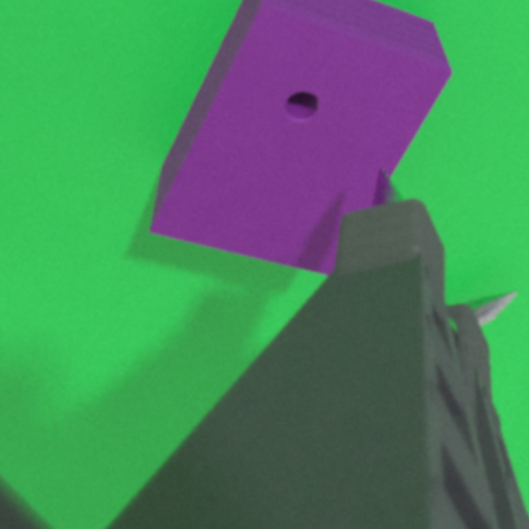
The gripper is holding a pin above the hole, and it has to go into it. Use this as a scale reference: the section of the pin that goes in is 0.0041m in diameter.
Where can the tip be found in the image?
x=381, y=169

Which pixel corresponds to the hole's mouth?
x=302, y=106

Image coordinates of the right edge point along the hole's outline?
x=318, y=104

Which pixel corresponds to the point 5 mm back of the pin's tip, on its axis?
x=386, y=197

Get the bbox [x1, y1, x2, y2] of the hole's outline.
[285, 93, 318, 120]

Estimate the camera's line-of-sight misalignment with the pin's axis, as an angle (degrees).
44

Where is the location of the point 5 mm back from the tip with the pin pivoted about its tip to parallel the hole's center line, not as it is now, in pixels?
x=386, y=195

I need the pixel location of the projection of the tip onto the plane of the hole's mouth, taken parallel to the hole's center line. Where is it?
x=373, y=128

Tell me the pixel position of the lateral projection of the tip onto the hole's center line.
x=304, y=147

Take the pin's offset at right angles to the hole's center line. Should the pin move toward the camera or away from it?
toward

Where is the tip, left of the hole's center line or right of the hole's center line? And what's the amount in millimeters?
10 mm right

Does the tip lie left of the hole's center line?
no

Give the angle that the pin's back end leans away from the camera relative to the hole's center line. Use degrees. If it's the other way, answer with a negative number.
3
